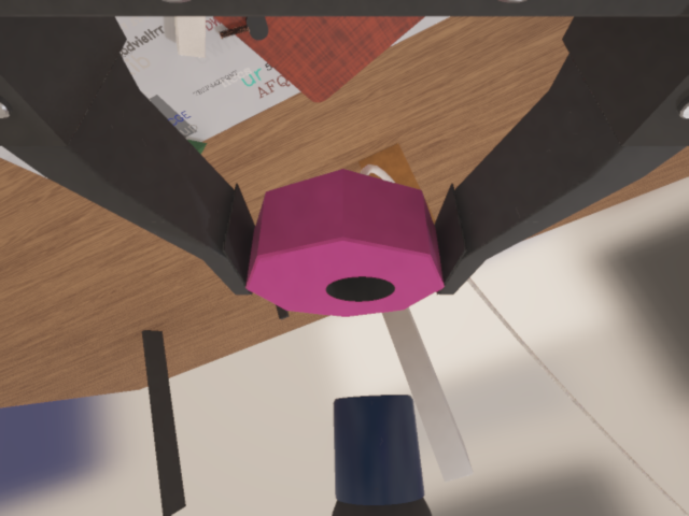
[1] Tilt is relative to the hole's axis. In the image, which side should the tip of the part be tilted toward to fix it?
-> Right
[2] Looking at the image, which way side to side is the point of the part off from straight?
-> Left
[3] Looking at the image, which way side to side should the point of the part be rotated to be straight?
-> Right
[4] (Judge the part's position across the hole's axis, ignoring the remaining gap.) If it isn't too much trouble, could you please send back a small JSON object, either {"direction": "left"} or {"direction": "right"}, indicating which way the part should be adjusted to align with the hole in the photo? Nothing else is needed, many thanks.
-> {"direction": "left"}
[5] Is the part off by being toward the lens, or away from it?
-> Toward the lens, 2.3 mm.
